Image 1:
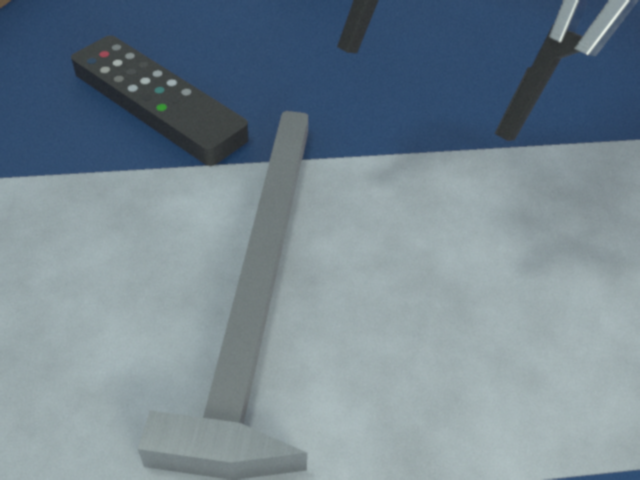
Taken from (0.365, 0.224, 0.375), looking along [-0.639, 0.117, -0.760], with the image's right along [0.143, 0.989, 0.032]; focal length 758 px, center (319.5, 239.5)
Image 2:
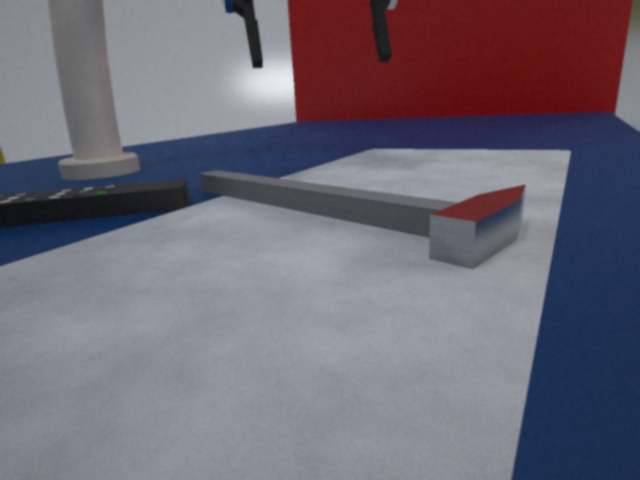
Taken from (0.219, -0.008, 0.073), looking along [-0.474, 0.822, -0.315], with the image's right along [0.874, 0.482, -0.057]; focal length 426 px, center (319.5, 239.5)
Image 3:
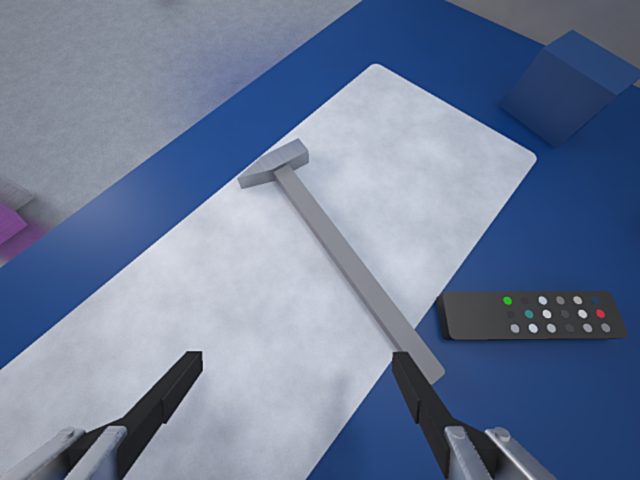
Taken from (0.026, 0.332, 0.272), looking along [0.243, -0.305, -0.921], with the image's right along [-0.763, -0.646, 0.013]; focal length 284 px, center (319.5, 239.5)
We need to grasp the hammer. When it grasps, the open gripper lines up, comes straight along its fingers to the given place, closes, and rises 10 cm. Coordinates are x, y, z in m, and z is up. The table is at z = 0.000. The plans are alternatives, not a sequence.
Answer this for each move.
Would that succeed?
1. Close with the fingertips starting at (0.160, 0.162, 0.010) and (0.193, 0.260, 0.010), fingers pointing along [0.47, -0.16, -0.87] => Yes
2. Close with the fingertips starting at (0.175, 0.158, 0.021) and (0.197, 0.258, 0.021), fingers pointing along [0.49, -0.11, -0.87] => No
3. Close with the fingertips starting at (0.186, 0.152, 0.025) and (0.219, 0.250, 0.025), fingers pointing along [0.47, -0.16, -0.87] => No
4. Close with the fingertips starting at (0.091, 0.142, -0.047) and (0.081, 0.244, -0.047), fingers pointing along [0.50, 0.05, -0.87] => No
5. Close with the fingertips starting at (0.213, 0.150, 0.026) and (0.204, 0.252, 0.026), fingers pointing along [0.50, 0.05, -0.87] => No
